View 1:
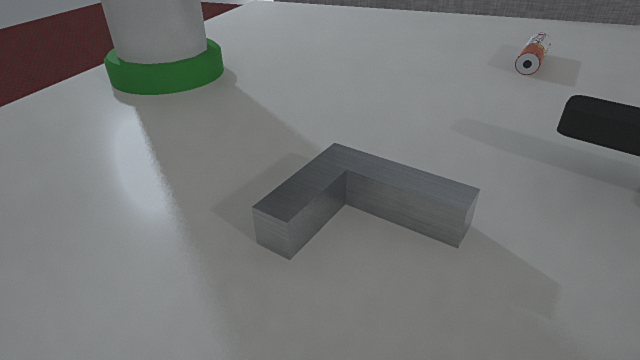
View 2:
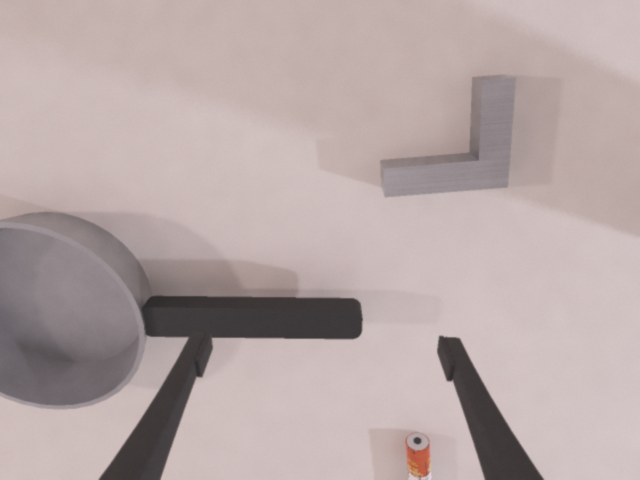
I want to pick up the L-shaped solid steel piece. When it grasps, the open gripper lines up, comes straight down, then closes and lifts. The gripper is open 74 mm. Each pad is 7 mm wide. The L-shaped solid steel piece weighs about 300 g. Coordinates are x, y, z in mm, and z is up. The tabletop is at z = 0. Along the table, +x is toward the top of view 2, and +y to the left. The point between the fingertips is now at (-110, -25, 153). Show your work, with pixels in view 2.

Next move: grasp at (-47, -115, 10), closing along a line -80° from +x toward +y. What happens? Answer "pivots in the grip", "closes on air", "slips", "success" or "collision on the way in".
Open fingertips: (422, 105) and (558, 81)
Their height above the table: 10 mm
Way in: clear.
The fingers overlap it by 10 mm from their tips.
Width at the pads: 17 mm
Once gripped, the pads press on it head-on.
Weight: about 300 g
Center of mass: (460, 152), 36 mm horizontally from the middle of where it's gripped
The pads can hold that.
Answer: success
